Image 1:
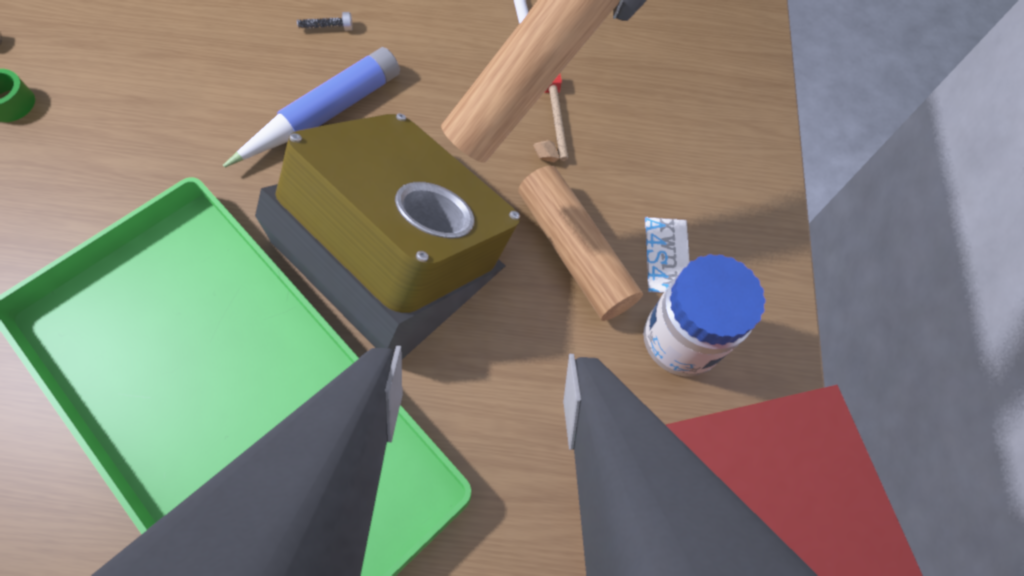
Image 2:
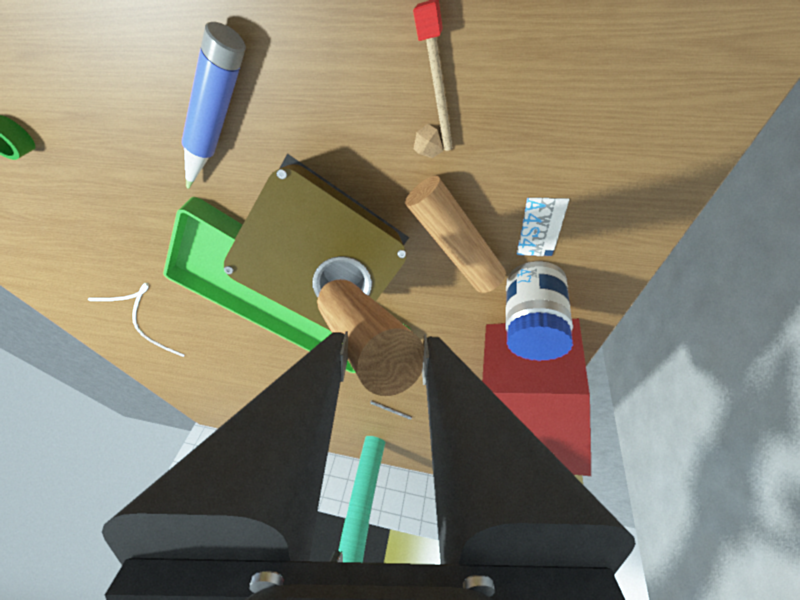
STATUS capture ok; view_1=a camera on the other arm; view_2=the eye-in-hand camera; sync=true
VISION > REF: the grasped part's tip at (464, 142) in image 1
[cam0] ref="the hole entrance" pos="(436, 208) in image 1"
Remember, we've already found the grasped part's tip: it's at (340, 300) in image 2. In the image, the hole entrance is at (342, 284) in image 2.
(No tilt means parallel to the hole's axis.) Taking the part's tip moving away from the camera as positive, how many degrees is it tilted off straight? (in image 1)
-11°
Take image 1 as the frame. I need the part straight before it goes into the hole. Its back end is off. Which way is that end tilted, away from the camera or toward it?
Away from the camera.
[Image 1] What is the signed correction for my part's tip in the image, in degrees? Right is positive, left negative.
14°
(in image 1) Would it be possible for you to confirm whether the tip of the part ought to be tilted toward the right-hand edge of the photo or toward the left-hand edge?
It ought to be tilted toward the right-hand edge.
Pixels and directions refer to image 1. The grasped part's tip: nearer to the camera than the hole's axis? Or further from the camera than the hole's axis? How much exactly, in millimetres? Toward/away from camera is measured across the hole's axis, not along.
4.8 mm further
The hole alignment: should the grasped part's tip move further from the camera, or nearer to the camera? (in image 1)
Nearer
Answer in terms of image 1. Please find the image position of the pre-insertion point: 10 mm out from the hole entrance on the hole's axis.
(443, 192)
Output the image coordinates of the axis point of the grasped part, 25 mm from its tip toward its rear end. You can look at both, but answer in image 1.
(498, 100)
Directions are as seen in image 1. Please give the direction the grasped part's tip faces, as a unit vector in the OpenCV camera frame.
[-0.64, 0.67, 0.39]
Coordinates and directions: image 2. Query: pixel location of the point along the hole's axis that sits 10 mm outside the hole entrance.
(342, 290)
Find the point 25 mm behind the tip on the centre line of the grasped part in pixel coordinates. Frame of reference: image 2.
(350, 312)
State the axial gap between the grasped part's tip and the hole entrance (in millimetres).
36.1
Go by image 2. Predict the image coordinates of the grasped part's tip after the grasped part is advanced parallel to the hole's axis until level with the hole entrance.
(342, 278)
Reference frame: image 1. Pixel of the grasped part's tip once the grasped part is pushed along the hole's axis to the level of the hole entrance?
(438, 202)
